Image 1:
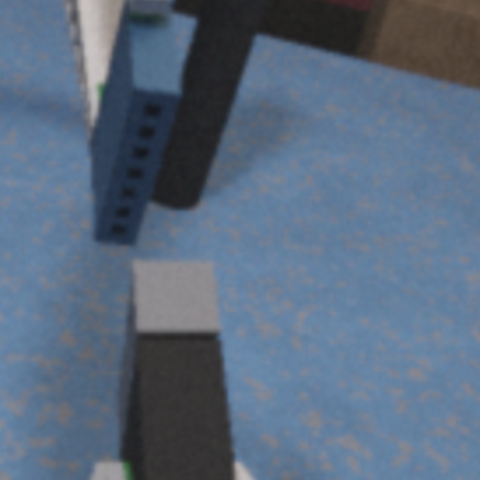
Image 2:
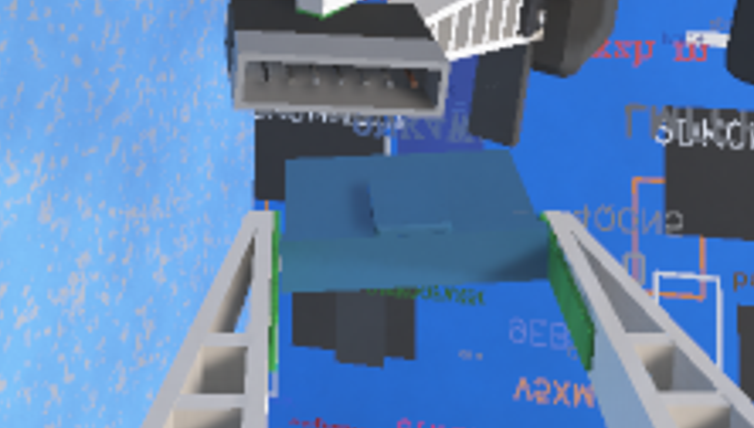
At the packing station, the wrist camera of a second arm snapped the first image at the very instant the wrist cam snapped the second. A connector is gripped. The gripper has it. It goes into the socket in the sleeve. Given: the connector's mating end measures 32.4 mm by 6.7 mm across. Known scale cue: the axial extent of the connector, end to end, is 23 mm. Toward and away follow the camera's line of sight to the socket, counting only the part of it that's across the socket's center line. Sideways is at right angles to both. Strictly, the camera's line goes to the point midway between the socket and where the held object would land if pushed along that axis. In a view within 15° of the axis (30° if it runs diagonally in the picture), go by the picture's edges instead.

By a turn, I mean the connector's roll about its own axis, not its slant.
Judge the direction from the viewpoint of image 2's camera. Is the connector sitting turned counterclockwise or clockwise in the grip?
Counterclockwise
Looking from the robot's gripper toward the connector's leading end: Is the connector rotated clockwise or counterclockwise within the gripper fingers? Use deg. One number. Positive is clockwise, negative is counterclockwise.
-3
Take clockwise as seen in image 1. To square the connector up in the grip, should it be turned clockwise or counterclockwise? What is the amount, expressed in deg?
Counterclockwise, 3°
